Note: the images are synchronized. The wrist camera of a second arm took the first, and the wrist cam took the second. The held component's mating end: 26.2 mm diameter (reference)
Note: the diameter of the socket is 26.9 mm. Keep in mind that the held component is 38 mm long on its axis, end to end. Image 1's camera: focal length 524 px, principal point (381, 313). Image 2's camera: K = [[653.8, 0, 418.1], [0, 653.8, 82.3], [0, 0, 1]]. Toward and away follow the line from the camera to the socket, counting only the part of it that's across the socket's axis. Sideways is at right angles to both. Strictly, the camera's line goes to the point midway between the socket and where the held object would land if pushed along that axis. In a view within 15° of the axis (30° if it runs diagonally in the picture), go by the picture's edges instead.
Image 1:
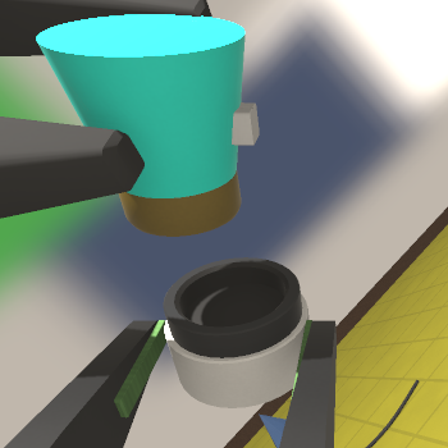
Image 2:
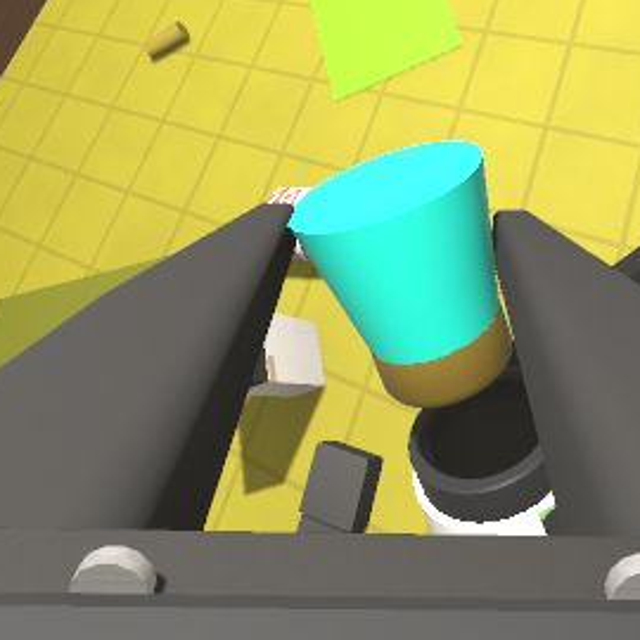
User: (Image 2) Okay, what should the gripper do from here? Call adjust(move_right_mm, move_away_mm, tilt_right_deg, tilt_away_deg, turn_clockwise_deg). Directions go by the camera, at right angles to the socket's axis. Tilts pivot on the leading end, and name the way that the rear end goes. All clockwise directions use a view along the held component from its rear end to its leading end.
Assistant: adjust(2.4, 8.1, -1, -2, 0)
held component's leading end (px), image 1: (185, 209)
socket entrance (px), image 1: (232, 291)
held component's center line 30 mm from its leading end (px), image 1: (155, 75)
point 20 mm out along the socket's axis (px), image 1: (218, 222)
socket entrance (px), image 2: (484, 420)
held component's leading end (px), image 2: (448, 361)
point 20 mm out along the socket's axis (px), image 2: (453, 341)
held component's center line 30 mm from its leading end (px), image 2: (398, 220)
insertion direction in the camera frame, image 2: [0.33, 0.92, 0.21]
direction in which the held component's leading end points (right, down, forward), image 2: [0.31, 0.93, 0.17]
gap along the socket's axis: 21.9 mm
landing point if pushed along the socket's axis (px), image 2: (484, 452)
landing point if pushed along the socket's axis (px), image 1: (204, 285)
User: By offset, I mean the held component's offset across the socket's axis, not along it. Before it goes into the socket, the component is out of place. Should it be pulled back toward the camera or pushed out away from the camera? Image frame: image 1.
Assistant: Pulled back
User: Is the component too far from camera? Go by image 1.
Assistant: Yes
